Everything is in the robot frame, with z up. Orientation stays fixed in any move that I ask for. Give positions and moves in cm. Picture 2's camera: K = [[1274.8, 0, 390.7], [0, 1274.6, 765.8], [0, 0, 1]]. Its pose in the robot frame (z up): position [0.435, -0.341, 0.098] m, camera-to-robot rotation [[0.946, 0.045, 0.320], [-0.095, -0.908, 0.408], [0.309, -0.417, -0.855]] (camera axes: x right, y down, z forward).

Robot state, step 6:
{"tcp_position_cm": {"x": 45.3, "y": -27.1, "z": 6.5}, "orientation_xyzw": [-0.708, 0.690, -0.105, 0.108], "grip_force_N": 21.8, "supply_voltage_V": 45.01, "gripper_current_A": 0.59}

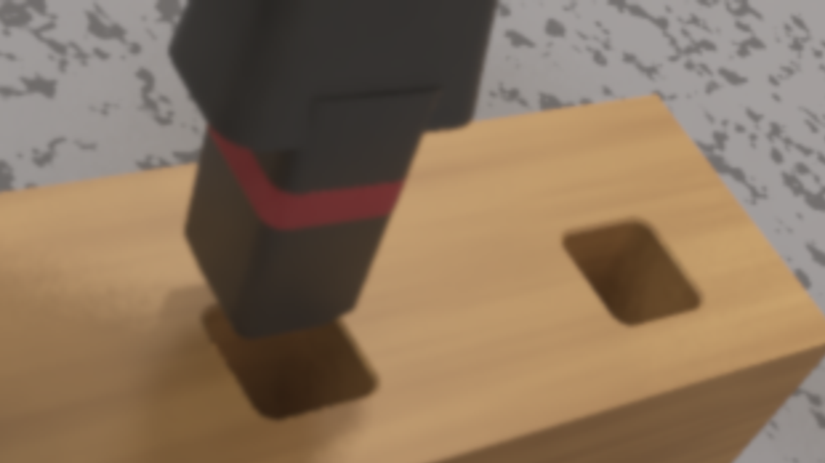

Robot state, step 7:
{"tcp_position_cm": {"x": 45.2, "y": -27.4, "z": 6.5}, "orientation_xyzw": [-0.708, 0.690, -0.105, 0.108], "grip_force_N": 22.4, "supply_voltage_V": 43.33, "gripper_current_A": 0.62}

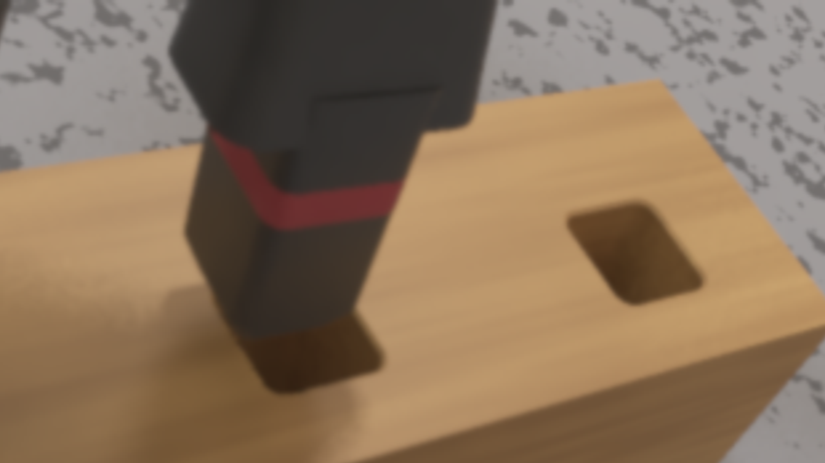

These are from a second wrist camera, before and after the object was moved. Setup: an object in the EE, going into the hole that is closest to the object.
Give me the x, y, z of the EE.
{"x": 45.2, "y": -27.4, "z": 6.5}
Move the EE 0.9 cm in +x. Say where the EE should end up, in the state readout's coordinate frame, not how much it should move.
{"x": 46.1, "y": -27.4, "z": 6.5}
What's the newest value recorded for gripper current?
0.62 A
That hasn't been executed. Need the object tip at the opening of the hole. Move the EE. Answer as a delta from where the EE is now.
{"x": 0.3, "y": -0.1, "z": -0.2}
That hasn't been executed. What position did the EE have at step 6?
{"x": 45.3, "y": -27.1, "z": 6.5}
